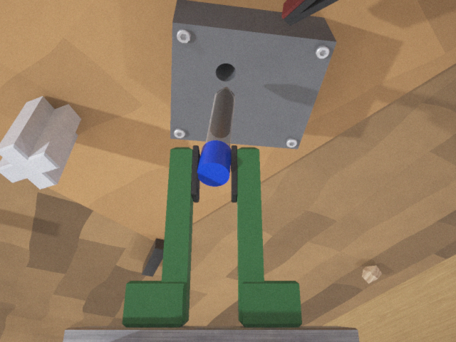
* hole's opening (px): (225,72)
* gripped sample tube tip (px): (226,88)
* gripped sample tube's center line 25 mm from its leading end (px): (222,117)
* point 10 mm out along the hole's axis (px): (226,83)
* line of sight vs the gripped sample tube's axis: 30 degrees
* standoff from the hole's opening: 13 mm
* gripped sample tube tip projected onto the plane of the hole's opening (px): (225,74)
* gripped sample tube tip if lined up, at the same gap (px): (226,86)
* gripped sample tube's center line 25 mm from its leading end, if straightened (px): (227,120)
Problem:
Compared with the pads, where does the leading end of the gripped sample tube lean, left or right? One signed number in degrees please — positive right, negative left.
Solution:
+4
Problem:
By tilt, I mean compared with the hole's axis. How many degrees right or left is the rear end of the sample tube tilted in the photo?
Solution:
5° left.
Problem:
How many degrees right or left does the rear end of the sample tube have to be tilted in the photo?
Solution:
5° right.
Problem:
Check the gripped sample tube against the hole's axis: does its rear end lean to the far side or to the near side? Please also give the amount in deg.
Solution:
3 degrees to the near side
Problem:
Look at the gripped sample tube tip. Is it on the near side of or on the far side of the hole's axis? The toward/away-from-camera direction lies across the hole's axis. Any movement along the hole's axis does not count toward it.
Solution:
far side
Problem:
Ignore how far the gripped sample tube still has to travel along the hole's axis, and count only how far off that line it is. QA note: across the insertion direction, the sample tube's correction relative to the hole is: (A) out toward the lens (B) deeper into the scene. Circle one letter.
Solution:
A
